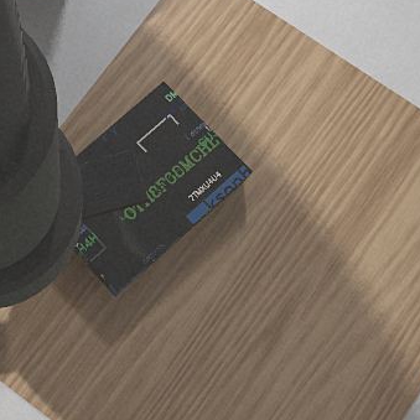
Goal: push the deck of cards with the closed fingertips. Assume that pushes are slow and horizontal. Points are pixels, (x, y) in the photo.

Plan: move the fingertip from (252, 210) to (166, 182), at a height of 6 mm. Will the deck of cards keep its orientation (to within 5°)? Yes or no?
No
